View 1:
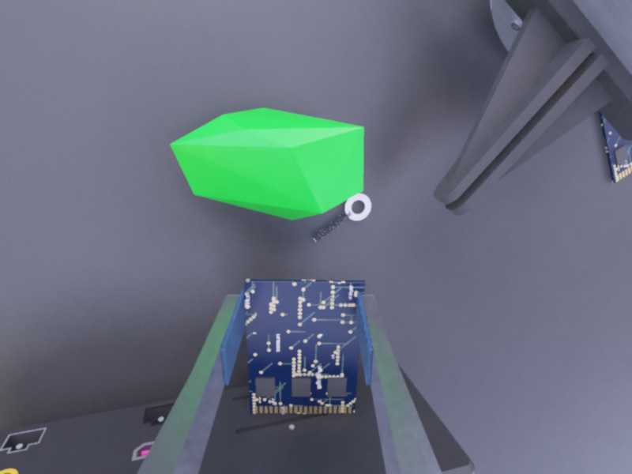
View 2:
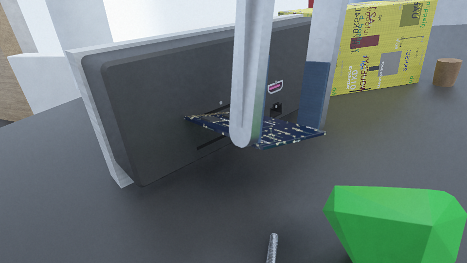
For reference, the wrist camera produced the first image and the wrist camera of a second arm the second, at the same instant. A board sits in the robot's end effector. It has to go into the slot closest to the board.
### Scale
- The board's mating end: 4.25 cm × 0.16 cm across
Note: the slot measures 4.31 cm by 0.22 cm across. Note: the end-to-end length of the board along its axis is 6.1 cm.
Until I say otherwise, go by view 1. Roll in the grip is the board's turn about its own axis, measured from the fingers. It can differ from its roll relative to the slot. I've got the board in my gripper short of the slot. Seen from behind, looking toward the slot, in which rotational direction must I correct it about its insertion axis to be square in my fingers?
Clockwise
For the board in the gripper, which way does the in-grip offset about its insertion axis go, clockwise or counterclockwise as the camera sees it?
counterclockwise
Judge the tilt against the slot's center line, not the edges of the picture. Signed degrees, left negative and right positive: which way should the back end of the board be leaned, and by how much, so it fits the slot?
-2°
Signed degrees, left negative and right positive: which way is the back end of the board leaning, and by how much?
+2°
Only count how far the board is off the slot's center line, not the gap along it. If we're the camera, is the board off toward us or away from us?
away from us
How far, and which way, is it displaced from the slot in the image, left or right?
5.3 mm right
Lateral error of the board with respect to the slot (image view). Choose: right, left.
Right
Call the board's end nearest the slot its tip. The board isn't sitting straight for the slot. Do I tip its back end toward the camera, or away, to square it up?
Away
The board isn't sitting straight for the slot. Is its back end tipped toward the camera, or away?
Toward
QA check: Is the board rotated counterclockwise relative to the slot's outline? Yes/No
No
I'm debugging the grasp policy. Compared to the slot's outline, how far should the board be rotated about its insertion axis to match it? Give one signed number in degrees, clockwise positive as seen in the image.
-13°
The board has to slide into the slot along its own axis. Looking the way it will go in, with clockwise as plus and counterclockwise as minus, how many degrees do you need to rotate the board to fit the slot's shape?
-13°
